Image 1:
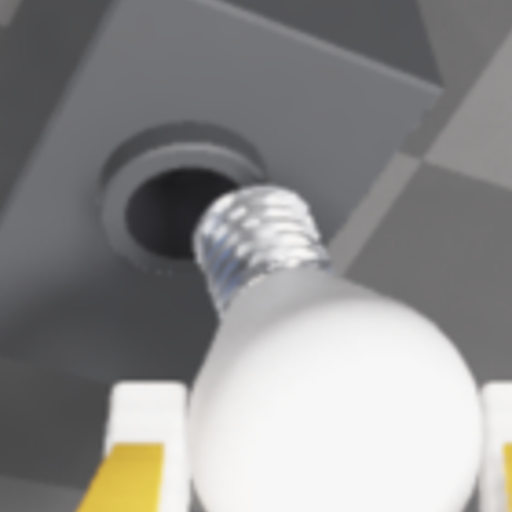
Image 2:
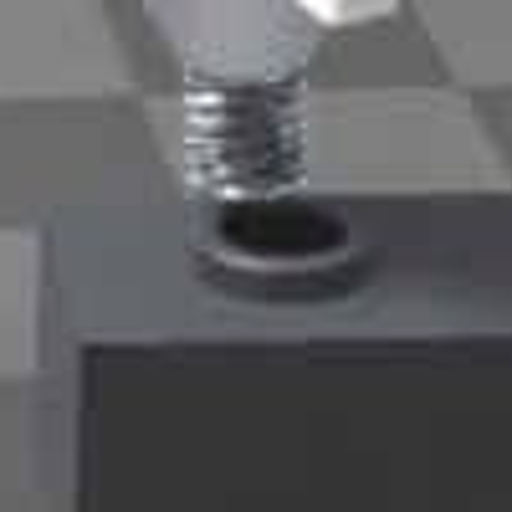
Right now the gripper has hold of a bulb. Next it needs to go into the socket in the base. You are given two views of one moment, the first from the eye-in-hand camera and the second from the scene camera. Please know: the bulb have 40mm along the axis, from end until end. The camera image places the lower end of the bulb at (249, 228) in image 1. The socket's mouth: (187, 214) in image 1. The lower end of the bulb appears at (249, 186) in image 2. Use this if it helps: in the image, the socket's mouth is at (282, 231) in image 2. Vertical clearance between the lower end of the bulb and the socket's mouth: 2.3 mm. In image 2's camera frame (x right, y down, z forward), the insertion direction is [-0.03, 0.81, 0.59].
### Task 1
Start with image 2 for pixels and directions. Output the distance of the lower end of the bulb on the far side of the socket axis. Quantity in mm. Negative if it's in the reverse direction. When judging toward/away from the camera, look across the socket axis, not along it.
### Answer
5
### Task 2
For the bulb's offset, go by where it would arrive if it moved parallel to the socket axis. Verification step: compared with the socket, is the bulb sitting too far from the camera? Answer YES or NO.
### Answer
YES
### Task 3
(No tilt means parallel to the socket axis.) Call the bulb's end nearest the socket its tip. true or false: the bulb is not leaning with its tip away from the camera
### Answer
true
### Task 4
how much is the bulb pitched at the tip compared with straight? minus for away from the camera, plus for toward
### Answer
+8°
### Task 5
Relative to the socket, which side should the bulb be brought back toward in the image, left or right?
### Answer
Right
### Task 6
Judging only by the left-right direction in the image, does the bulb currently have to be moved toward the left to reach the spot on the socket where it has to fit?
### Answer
No
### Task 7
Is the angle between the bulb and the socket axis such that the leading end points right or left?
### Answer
right
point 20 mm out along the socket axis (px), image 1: (206, 363)
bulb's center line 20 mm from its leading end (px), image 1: (309, 375)
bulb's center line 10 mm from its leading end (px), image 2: (246, 82)
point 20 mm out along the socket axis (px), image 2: (294, 29)
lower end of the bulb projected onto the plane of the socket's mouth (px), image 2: (248, 209)
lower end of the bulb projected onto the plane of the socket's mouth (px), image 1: (247, 212)
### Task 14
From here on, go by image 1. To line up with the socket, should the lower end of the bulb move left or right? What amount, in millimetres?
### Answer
6 mm left
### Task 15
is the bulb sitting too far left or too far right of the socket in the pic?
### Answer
too far right
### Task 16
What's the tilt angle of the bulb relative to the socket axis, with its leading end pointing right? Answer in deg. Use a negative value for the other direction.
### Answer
-9
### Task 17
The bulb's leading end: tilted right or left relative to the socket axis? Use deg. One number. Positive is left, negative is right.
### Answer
9
